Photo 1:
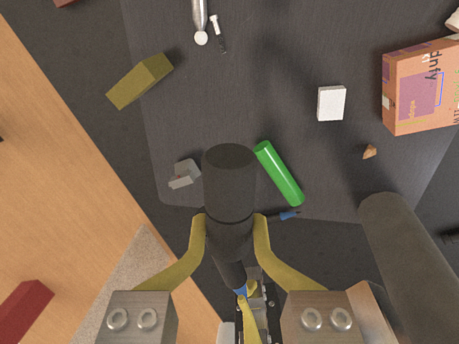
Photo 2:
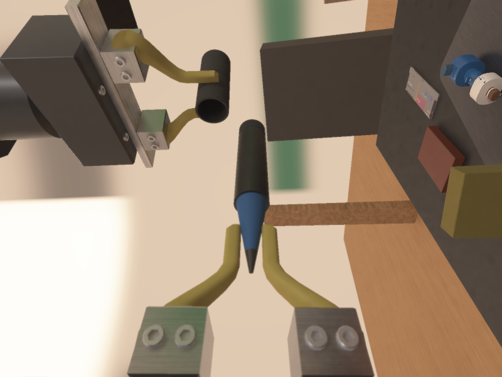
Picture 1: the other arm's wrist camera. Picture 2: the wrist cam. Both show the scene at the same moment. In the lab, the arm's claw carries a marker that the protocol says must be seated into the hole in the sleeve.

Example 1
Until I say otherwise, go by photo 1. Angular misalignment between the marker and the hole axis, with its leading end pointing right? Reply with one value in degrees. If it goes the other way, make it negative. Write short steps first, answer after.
Leading end at (207, 213)
50 mm back along its center line: (230, 266)
If it were straight, that would be at (211, 265)
The difference has a component of 19.3 px right
At about 1.52 px/mm, that's 19.3 / 1.52 = 12.7 mm
Its rear end leans asin(12.7 / 50) = 15° that way, so its leading end points left
Answer: -15
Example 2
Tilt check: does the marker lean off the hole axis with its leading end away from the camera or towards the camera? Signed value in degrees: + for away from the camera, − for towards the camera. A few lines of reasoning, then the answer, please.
Leading end at (207, 213)
50 mm back along its center line: (230, 266)
If it were straight, that would be at (211, 265)
The difference has a component of 3.0 px towards the camera
At about 1.35 px/mm, that's 3.0 / 1.35 = 2.2 mm
Its rear end leans asin(2.2 / 50) = 3° that way, so its leading end points away from the camera
Answer: +3
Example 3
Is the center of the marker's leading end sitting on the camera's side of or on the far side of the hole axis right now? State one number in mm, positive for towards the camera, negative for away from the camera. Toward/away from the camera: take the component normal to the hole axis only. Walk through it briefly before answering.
Photo 1: leading end at (207, 213), hole at (229, 244)
Photo 2: leading end at (252, 130), hole at (212, 111)
Let g be the gap along the axis, d the offset away from photo 1's camera, and s the offset to the right in photo 1
s ≈ -10.4 mm
In photo 1 it looks -16.4 mm out along the axis: 0.6 g - 0.79 d - 0.06 s = -16.4
In photo 2 it looks 25.1 mm across the axis (right is positive): 0.99 d - 0.11 s = 25.1
Solving: g = 3.5 mm, d = 24.2 mm
Answer: -24.2
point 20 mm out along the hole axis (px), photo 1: (229, 268)
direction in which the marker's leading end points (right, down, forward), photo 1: [-0.26, -0.78, -0.57]
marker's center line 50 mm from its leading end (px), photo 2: (251, 182)
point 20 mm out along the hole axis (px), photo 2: (210, 135)
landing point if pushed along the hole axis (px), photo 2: (251, 126)
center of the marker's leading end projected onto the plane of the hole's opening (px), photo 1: (206, 208)
